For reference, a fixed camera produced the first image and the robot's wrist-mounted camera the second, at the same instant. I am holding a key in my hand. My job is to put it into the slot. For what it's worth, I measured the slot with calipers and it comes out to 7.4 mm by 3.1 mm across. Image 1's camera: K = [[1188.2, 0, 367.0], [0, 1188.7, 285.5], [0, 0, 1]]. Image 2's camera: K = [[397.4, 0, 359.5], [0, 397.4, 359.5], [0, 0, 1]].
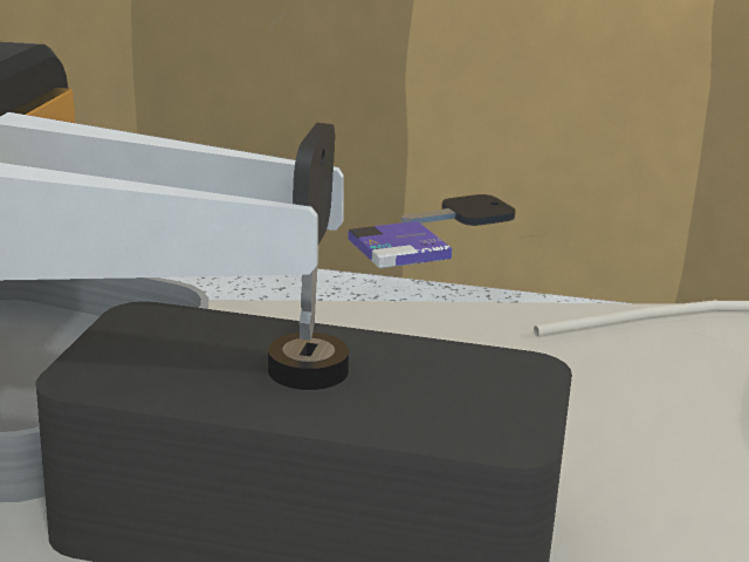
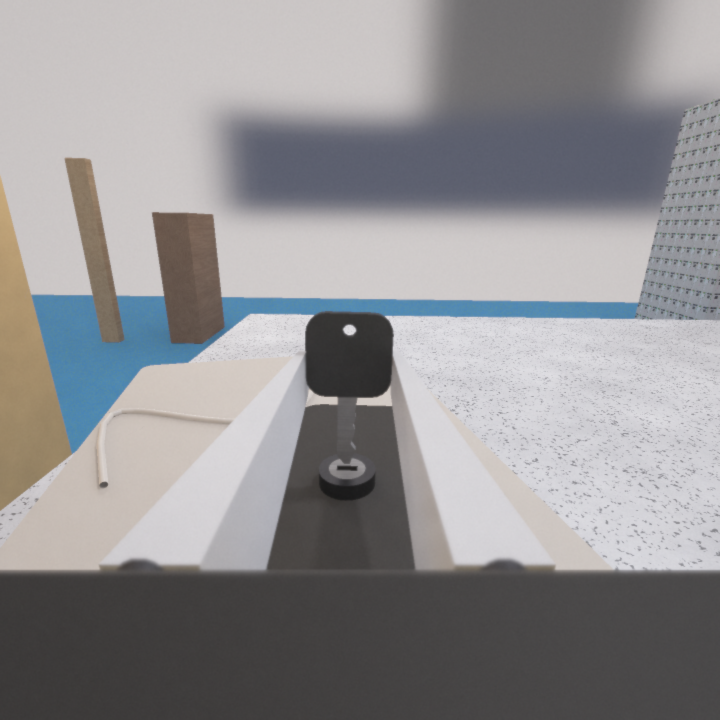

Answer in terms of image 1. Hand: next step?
Roll the key 2° clockwise, as seen from its upper end. Shift the key 1 mm right. Then slide it straight in.
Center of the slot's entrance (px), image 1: [308, 349]
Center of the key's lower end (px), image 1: [305, 337]
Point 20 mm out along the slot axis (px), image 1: [310, 275]
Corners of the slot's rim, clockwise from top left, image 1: [306, 342], [318, 344], [310, 356], [298, 355]
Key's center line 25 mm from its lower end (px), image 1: [310, 244]
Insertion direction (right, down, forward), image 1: [-0.04, 0.92, 0.40]
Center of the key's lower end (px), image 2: [347, 461]
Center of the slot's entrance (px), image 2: [347, 468]
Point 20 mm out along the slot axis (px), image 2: [347, 417]
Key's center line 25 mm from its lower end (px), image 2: [348, 395]
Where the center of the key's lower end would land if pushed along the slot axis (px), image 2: [347, 469]
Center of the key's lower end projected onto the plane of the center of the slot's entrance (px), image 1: [305, 349]

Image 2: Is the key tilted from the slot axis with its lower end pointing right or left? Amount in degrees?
1° left
